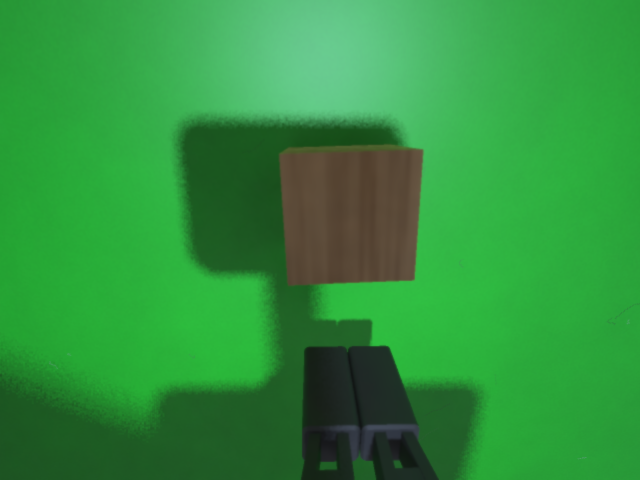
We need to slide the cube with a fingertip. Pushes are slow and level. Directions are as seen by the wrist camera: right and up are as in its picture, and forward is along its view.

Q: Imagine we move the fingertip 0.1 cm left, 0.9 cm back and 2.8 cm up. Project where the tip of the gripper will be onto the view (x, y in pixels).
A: (347, 243)

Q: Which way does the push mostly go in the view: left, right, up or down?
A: up

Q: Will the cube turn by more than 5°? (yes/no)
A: no
